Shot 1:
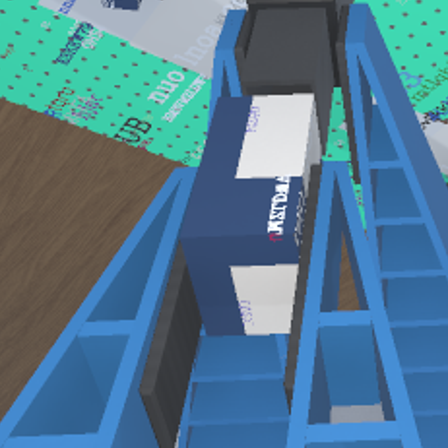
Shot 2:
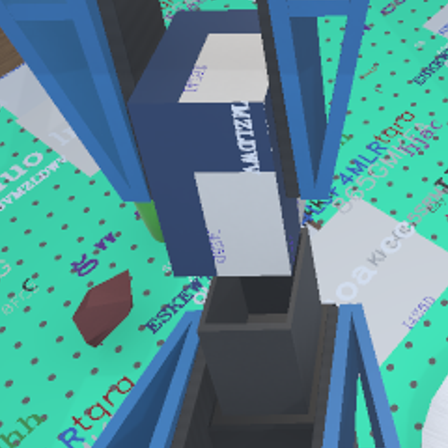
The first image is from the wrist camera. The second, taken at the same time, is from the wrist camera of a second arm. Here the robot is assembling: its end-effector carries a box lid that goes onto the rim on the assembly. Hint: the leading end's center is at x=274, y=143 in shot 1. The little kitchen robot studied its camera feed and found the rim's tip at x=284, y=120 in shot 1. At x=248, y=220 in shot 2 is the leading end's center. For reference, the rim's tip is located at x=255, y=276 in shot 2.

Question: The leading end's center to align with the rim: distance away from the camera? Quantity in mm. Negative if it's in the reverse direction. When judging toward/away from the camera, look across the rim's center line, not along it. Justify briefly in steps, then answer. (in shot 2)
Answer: Shot 2: leading end at x=248, y=220, rim at x=255, y=276
Shot 1: leading end at x=274, y=143, rim at x=284, y=120
Let g be the gap along the axis, d the offset away from shot 2's camera, and s the offset to the right in shot 2
s ≈ 0.8 mm
In shot 2 it looks 8.0 mm out along the axis: 0.69 g + 0.73 d = 8.0
In shot 1 it looks 4.1 mm out along the axis: 0.72 g - 0.58 d - 0.38 s = 4.1
Solving: g = 8.5 mm, d = 2.9 mm
So: -2.9

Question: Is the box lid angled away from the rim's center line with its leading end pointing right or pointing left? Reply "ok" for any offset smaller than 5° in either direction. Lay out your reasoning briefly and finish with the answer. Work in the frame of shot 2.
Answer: Leading end at x=248, y=220
20 mm back along its center line: x=227, y=108
If it were straight, that would be at x=223, y=111
The difference has a component of 4.0 px right
At about 7.84 px/mm, that's 4.0 / 7.84 = 0.5 mm
Its back end leans asin(0.5 / 20) = 1° that way, so its leading end points left
So: ok

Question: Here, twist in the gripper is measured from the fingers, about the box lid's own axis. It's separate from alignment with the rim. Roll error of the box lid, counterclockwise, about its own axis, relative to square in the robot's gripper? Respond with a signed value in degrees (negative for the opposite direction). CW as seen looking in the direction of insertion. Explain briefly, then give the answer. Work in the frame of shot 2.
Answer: Across its leading end, its midline runs from x=194, y=221 to x=302, y=219
Square in the fingers, that would run from x=194, y=221 to x=302, y=219
So it's rolled about 0°
So: 0

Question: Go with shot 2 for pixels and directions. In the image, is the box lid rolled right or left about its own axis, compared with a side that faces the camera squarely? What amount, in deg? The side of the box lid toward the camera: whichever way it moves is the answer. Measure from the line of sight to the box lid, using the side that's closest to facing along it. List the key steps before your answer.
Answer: Across its leading end, its midline runs from x=194, y=221 to x=302, y=219
Square to the camera, that would run from x=192, y=232 to x=302, y=208
So it's rolled about 18° left
So: left, 18°

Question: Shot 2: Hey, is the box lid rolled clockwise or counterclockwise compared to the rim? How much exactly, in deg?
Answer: 0°

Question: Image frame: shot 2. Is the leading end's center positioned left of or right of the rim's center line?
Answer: right
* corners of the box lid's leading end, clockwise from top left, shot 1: x=217, y=96, x=313, y=92, x=326, y=186, x=237, y=190
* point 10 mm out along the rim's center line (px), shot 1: x=276, y=162
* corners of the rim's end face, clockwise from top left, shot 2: x=225, y=229, x=308, y=227, x=290, y=329, x=196, y=331
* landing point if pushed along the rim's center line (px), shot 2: x=257, y=260
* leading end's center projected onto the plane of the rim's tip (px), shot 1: x=280, y=108
